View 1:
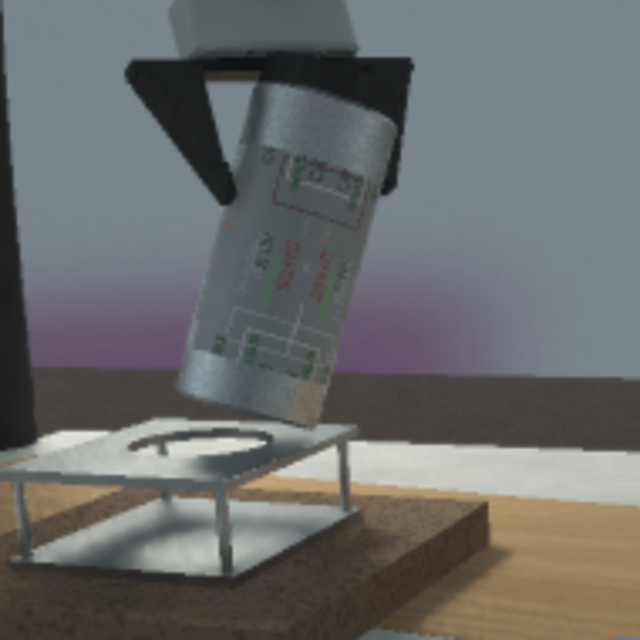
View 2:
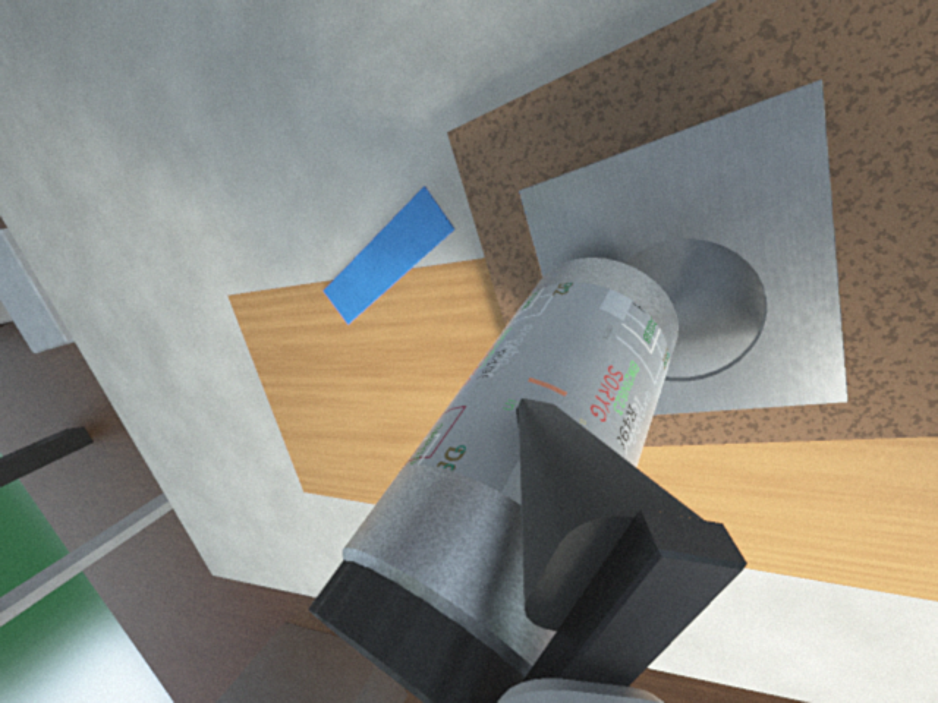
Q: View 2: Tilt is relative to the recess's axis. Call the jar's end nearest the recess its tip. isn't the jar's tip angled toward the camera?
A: yes
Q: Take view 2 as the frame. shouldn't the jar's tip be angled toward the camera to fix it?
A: no
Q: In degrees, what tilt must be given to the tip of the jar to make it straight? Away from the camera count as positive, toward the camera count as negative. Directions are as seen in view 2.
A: +19.8°
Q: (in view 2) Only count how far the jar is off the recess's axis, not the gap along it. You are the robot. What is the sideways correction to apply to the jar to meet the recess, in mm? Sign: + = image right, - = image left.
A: +29.7 mm
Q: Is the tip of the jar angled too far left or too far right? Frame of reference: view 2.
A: Too far right
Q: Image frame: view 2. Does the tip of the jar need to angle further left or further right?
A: Further left
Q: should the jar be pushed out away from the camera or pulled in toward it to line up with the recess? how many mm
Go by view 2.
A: pulled in toward the camera, 3.1 mm
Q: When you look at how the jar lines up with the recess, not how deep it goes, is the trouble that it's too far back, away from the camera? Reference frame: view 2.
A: Yes
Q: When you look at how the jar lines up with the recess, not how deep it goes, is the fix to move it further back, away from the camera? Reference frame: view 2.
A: No
